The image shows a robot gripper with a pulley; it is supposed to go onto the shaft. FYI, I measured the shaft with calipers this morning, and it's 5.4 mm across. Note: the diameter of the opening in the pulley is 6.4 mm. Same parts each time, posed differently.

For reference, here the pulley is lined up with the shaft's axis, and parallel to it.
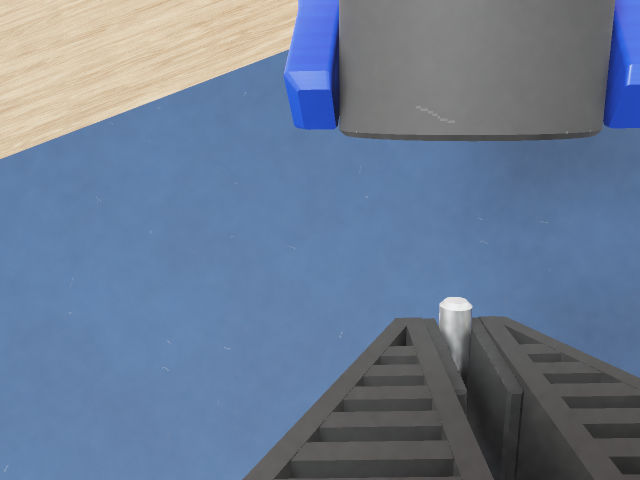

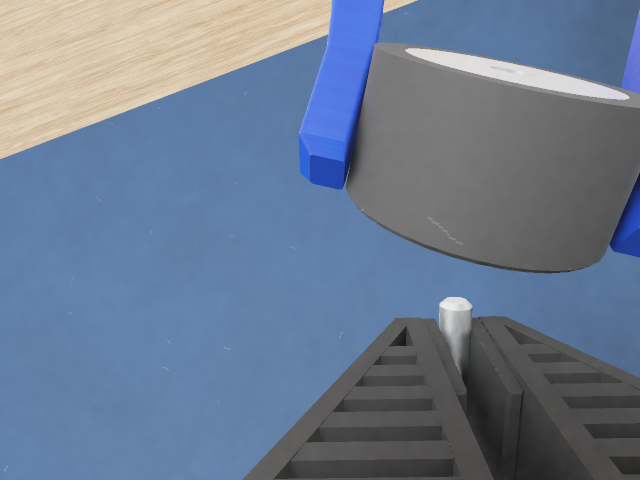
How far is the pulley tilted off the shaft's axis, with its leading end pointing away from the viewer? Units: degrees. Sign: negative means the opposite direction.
8.1
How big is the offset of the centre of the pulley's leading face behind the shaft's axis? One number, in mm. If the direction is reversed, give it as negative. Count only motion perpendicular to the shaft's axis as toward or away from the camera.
-5
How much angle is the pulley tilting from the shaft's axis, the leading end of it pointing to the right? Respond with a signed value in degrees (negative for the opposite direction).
-13.0
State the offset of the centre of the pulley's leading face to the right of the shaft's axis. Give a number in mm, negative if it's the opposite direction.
1

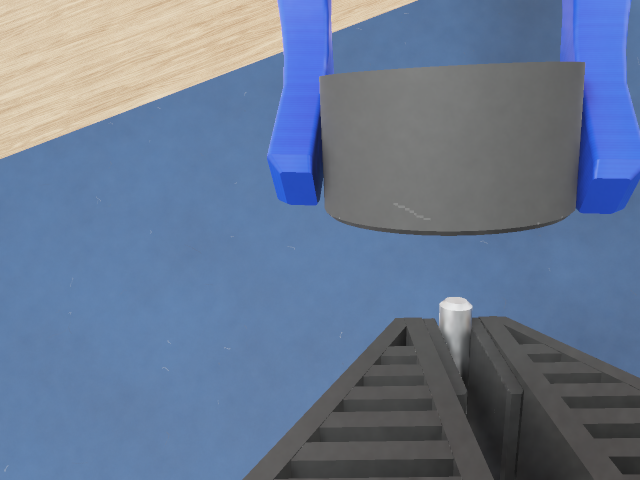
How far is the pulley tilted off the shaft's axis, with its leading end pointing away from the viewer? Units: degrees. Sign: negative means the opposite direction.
1.3
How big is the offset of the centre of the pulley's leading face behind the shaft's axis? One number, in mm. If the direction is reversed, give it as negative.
0
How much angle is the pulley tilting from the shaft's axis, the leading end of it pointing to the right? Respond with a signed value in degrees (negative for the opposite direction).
1.6
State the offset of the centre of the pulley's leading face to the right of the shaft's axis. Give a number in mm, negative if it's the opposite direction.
-3

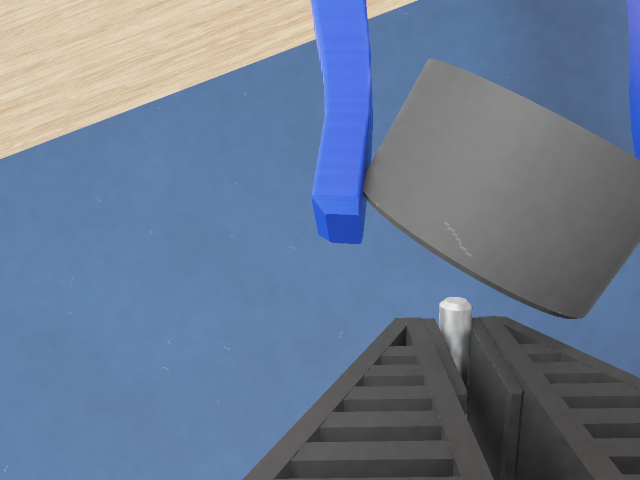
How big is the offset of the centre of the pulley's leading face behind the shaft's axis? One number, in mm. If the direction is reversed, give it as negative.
-4
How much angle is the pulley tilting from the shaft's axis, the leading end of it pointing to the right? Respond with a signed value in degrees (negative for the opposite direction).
-28.4
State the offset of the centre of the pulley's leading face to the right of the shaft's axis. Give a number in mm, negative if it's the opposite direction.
1
